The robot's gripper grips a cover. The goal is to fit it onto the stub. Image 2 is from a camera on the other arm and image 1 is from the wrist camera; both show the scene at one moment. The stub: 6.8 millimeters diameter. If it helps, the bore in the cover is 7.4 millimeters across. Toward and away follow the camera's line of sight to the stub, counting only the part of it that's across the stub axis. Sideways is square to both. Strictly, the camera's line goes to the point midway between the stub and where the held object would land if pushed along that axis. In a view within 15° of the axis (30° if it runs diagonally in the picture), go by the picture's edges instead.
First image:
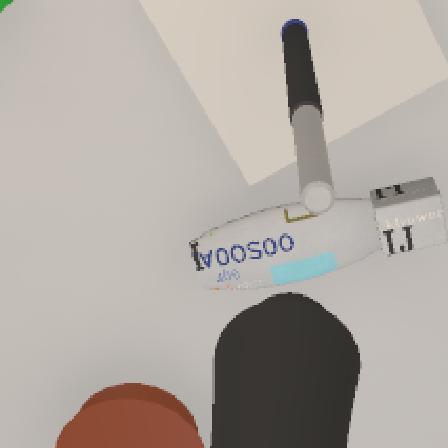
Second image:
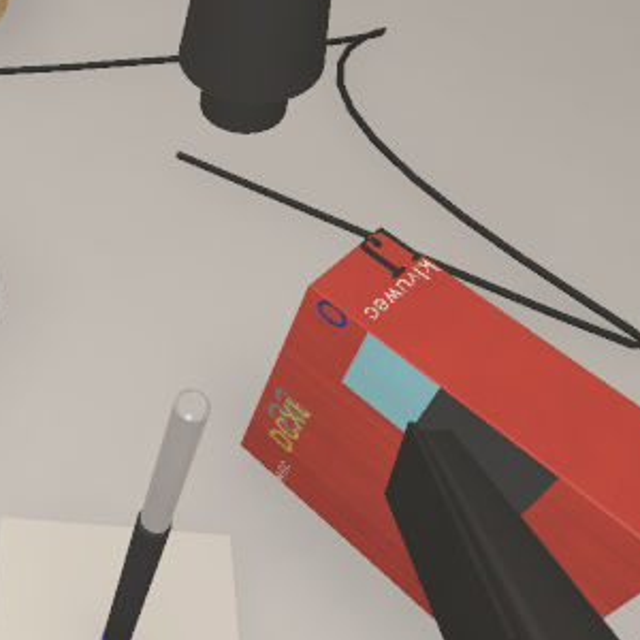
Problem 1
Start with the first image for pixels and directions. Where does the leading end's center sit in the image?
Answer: (289, 330)
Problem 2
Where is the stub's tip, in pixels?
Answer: (318, 199)
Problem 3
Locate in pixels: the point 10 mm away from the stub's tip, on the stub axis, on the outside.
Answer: (320, 218)
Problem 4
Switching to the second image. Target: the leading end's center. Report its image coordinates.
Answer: (242, 106)
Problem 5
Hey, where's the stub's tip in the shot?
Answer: (193, 403)
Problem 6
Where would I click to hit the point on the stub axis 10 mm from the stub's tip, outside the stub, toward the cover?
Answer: (202, 375)
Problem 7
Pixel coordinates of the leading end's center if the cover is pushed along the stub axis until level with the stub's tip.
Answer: (173, 358)
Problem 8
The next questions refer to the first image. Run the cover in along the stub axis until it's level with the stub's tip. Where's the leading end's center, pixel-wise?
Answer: (279, 167)
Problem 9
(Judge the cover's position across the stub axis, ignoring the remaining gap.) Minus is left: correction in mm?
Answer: 6.7 mm
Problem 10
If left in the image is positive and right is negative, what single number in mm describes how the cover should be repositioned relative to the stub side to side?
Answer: -6.7 mm
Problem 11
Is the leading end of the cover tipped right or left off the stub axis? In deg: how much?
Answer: Right, 4°
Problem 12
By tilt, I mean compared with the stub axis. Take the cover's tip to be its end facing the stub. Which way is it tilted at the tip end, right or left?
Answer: right
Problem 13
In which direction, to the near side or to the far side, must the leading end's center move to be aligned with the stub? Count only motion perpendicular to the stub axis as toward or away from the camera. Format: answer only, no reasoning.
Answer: Far side
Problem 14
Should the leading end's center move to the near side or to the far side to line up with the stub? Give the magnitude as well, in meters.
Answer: Far side, 0.0075 m
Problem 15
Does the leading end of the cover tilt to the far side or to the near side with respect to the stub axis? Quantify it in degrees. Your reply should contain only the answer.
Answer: Near side, 1°
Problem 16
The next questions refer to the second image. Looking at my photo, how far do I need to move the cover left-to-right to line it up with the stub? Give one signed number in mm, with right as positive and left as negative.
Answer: +5.8 mm
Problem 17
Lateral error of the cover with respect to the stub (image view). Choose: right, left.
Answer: Left
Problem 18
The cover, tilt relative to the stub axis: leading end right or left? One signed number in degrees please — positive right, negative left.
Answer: 5
